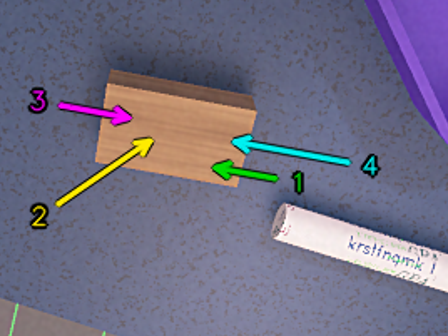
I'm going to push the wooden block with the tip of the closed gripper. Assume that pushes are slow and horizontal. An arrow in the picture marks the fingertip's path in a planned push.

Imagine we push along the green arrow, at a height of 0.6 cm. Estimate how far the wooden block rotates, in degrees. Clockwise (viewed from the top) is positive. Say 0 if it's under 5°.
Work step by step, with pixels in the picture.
The push goes from (275, 178) to (215, 167).
In the picture, it goes mostly left.
The center of mass is at (174, 128).
The push's line passes below the center of mass.
Pushing left, below the center of mass, turns it clockwise.
Answer: 10
